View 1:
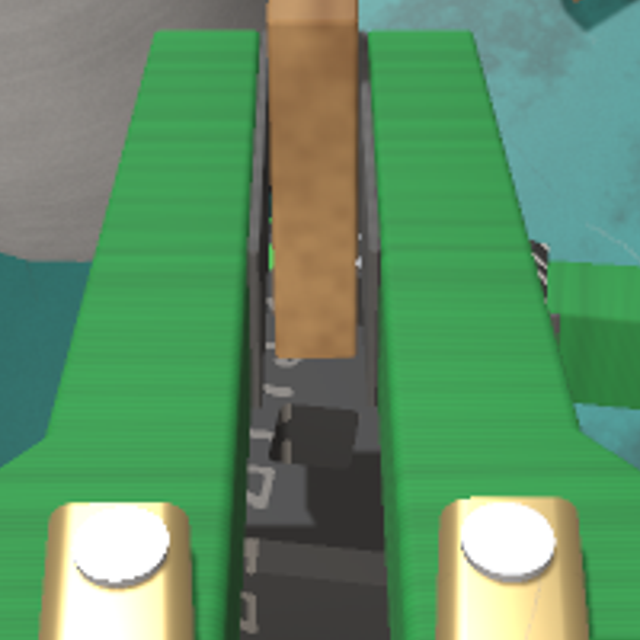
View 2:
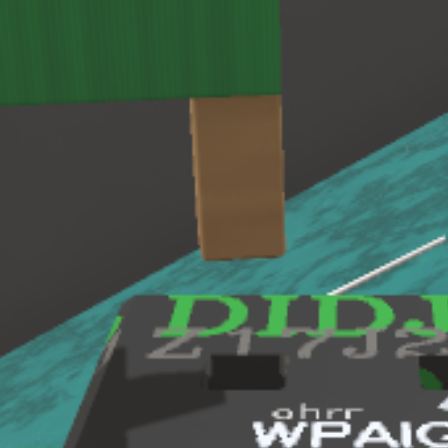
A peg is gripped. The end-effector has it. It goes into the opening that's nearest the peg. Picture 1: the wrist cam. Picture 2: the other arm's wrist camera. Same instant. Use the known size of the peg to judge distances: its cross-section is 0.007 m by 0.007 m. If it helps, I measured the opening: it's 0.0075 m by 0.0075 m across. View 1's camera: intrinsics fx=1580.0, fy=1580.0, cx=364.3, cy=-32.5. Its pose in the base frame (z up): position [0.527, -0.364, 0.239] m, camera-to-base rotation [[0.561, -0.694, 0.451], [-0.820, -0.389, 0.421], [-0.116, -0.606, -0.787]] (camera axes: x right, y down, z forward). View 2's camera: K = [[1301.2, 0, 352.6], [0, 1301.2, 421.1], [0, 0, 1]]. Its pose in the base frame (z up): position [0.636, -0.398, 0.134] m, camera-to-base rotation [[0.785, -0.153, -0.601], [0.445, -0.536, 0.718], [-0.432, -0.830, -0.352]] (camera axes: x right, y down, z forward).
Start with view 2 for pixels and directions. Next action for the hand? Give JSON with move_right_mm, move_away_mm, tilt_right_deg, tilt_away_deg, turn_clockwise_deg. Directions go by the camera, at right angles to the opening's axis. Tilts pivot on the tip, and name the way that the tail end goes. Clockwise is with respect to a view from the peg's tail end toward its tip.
{"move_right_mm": -0.1, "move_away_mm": 0.2, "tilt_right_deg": 0, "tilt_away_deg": 0, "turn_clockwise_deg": 9}
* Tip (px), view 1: (316, 332)
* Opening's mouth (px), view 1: (314, 435)
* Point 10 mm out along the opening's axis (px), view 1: (314, 350)
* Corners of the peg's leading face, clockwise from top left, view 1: (276, 307), (355, 306), (357, 359), (275, 360)
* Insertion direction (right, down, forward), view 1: [-0.01, 0.89, 0.46]
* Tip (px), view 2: (241, 246)
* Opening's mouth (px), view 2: (245, 371)
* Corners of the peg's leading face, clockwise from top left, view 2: (197, 235), (277, 230), (286, 258), (202, 263)
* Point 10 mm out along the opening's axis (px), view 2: (240, 266)
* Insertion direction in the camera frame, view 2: [0.00, 0.89, 0.46]
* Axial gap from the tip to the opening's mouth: 11.9 mm
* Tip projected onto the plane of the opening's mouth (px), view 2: (246, 372)
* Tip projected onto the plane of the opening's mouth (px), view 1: (316, 434)
